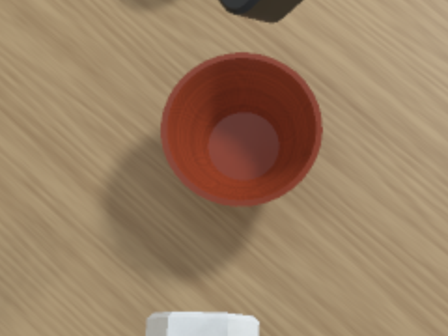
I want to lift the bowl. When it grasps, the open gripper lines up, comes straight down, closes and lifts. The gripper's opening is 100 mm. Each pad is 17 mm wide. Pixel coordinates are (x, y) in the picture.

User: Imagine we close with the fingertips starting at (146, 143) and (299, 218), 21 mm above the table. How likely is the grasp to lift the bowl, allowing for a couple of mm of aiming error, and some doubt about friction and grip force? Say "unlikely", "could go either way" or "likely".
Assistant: likely
